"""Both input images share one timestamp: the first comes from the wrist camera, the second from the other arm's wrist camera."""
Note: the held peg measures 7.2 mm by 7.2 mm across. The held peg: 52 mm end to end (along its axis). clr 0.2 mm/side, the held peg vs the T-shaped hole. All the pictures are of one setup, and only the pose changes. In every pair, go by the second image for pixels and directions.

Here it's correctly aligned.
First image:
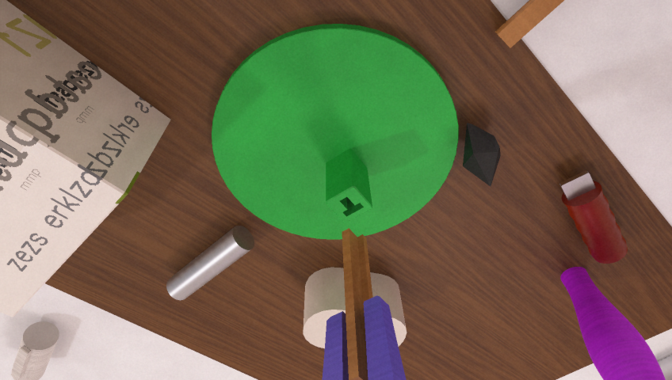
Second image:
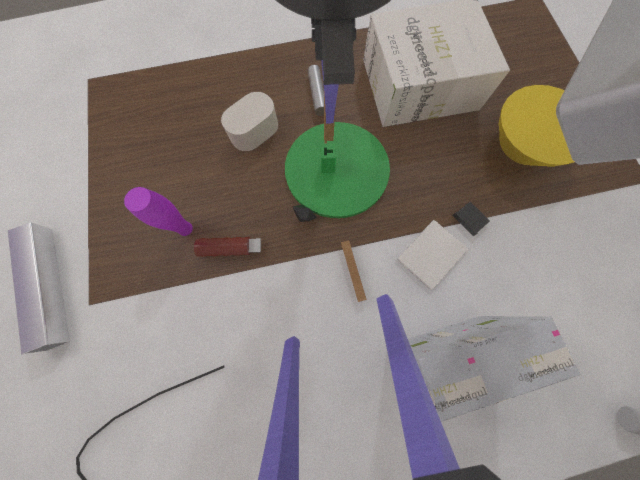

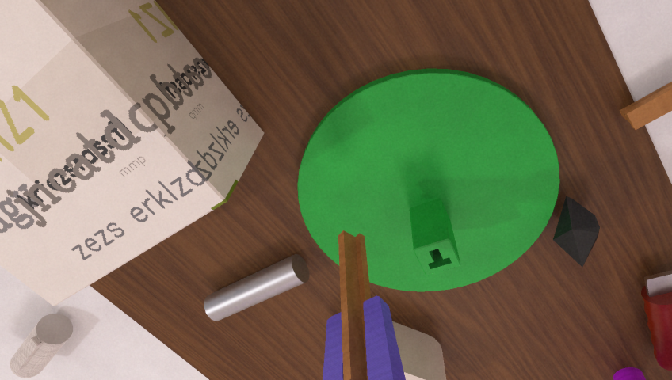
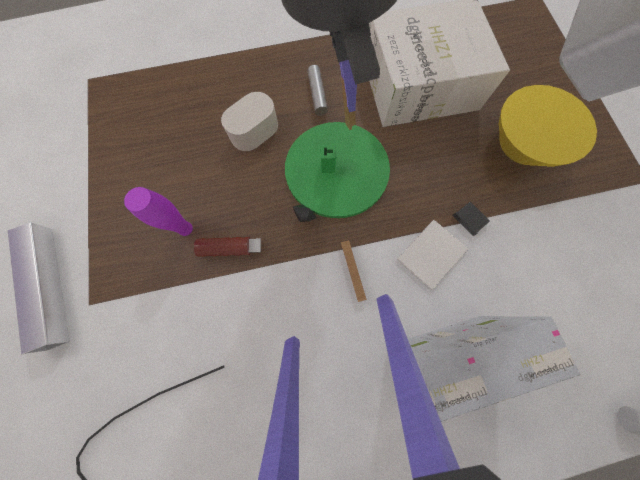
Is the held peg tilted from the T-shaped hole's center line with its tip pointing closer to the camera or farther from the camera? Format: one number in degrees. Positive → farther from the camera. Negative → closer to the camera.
4.0

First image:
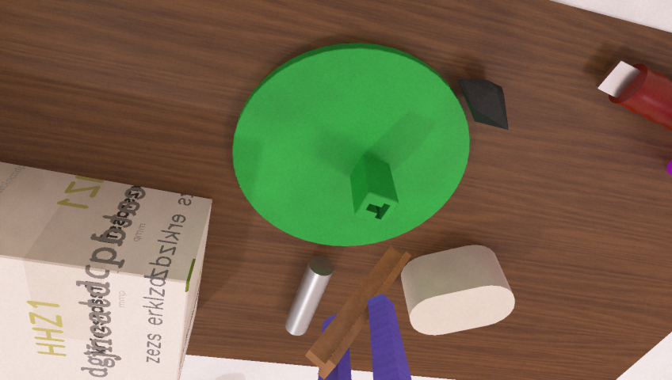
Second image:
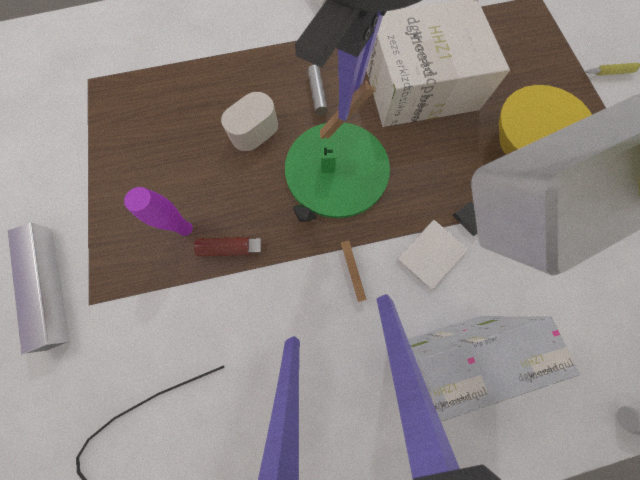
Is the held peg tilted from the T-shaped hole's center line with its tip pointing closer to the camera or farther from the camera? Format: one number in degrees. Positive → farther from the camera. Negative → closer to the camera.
-5.2

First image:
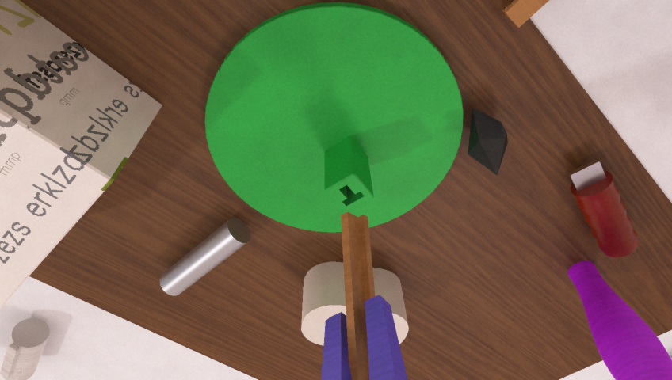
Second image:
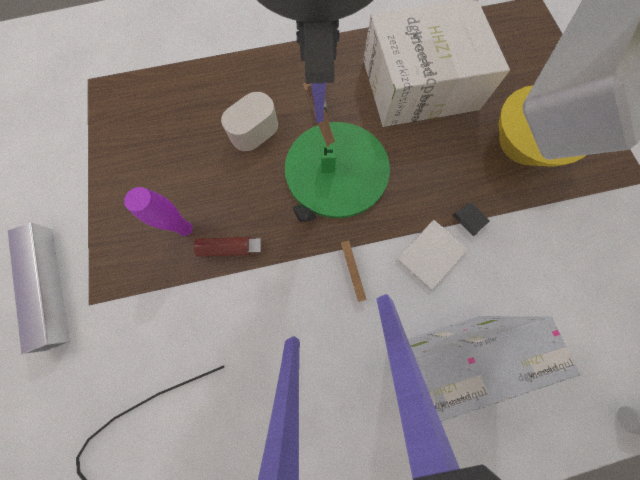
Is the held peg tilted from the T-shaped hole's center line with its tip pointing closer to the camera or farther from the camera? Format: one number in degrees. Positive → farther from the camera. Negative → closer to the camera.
-9.2

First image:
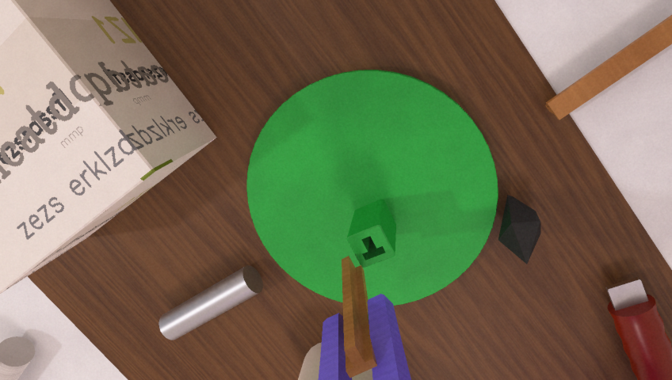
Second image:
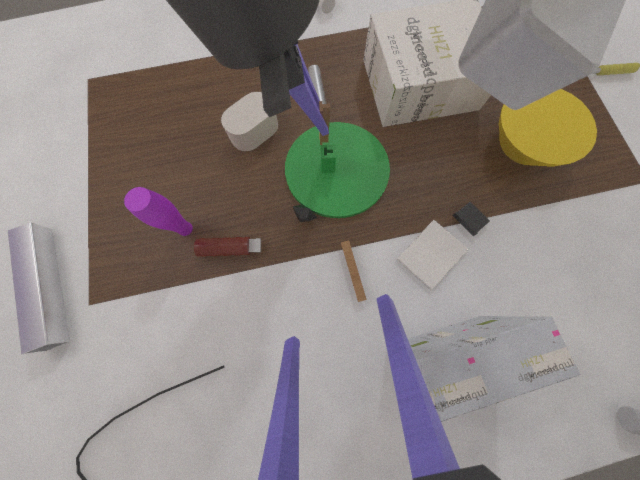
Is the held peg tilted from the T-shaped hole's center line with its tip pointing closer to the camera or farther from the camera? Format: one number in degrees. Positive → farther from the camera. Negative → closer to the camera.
9.4

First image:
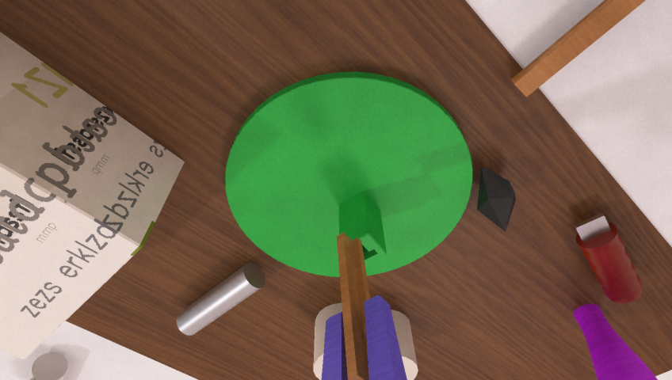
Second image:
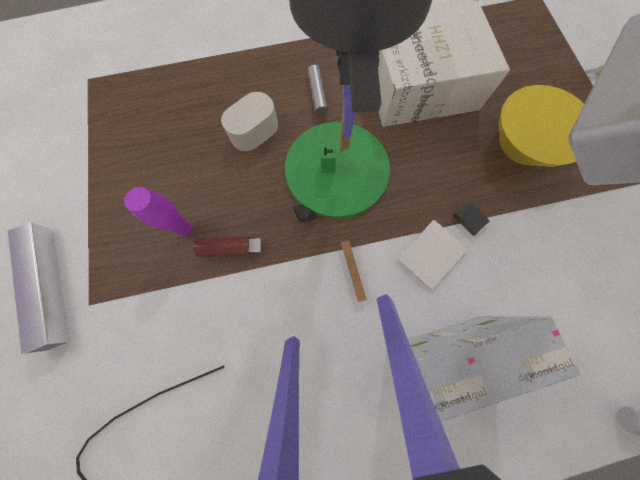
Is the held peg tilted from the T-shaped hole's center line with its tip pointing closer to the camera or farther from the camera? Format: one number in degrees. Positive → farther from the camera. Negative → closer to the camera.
2.9
